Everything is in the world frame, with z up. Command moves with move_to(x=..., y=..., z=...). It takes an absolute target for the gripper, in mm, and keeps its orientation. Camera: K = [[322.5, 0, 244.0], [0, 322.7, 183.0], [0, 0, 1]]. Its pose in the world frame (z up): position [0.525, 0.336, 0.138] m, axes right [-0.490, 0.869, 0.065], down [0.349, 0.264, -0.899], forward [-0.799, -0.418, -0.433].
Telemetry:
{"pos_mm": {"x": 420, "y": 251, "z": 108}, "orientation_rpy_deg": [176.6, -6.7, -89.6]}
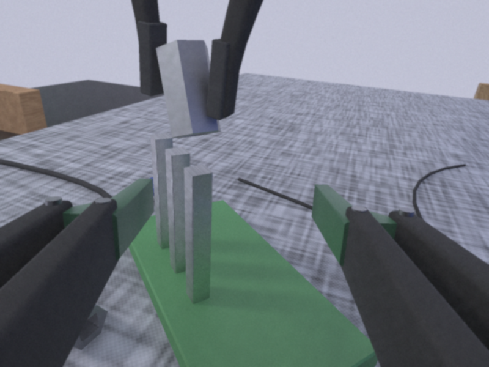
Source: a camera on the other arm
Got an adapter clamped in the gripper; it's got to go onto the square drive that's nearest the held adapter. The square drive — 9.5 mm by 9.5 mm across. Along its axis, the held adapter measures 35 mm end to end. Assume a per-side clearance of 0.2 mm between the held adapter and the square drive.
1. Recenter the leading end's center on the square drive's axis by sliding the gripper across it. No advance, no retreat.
move_to(x=423, y=254, z=108)
